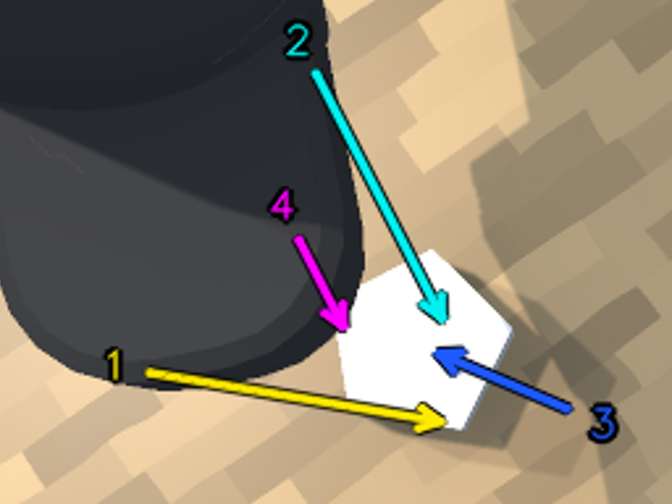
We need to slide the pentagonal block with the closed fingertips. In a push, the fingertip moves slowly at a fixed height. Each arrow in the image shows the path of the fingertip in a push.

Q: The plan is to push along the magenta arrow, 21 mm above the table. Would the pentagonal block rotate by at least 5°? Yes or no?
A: Yes
